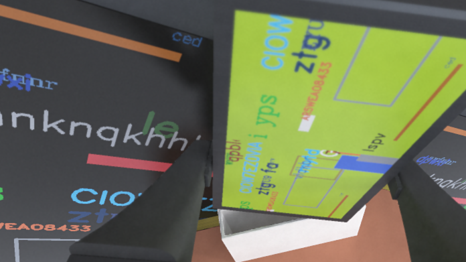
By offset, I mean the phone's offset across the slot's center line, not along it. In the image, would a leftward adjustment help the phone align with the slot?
No

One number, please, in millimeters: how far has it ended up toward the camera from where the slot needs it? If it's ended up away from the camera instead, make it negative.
+3.1 mm

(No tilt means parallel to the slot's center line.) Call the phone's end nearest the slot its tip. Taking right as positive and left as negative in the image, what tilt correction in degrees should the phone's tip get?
13.6°

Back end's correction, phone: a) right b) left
b

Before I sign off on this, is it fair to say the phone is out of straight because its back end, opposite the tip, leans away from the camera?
No

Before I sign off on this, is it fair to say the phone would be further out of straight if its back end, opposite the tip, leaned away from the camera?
No

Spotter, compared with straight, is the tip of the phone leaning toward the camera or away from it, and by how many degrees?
Away from the camera, 4.8°

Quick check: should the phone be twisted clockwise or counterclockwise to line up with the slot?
counterclockwise

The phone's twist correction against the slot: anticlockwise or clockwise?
The twist correction is anticlockwise.
